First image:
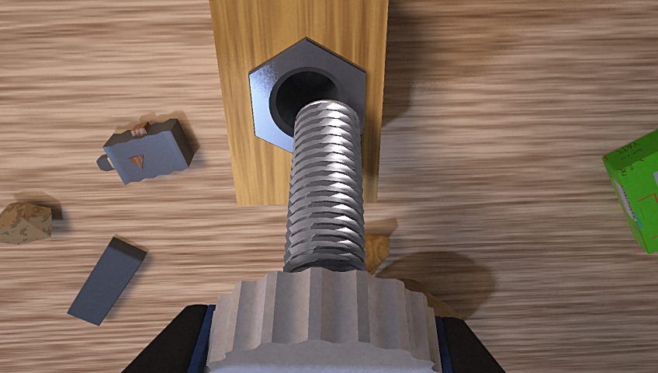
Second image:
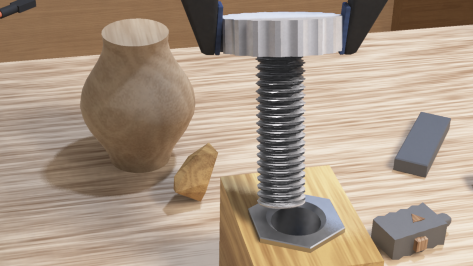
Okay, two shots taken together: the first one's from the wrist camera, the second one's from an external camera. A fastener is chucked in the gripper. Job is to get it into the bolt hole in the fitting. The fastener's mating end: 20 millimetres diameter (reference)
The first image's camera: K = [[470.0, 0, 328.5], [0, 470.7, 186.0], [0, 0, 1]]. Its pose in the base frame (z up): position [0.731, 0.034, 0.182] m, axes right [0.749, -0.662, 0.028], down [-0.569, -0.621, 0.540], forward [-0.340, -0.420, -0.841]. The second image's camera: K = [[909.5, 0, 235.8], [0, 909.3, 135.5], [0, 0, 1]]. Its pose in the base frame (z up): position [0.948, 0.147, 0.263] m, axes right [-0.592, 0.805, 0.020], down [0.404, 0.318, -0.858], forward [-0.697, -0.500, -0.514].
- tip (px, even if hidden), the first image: (327, 122)
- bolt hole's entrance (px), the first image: (308, 105)
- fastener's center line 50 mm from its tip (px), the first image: (324, 271)
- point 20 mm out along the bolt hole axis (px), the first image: (307, 134)
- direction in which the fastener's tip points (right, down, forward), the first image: [0.01, -0.79, 0.61]
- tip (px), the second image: (281, 202)
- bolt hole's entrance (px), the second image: (296, 217)
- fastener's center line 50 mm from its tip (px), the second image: (280, 79)
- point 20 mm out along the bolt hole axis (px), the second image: (298, 176)
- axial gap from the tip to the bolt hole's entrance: 6 mm
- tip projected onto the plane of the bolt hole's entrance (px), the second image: (280, 214)
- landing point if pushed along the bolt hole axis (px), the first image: (326, 114)
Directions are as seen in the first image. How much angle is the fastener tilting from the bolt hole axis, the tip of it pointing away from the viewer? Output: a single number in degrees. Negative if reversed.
-19
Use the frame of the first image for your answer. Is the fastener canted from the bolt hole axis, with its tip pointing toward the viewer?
yes
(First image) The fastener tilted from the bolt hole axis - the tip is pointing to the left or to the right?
right
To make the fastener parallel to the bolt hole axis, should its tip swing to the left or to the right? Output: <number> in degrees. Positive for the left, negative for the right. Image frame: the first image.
2
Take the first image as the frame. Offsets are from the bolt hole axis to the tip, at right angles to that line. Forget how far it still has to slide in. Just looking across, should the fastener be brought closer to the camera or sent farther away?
closer
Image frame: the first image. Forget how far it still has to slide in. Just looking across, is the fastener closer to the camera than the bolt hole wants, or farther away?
farther away
